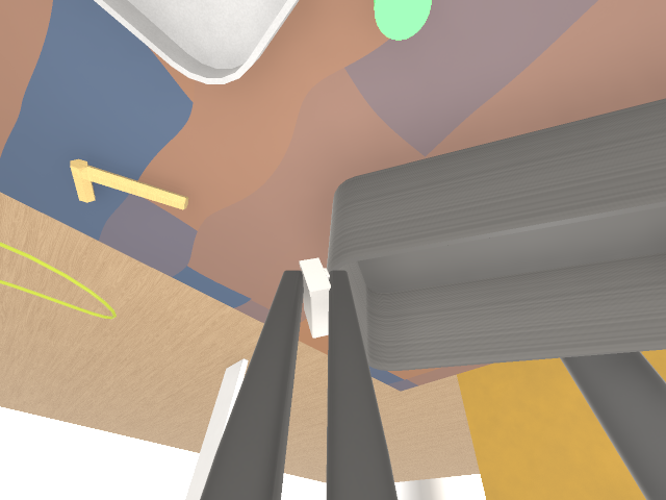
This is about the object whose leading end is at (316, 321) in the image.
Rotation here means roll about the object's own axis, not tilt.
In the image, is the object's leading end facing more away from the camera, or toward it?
away
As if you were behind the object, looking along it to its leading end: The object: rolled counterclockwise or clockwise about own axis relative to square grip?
counterclockwise
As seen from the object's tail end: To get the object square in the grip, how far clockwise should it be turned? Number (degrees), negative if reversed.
16
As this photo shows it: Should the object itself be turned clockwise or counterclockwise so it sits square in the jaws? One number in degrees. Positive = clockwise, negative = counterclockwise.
16
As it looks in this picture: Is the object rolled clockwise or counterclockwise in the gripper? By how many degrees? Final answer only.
16 degrees counterclockwise
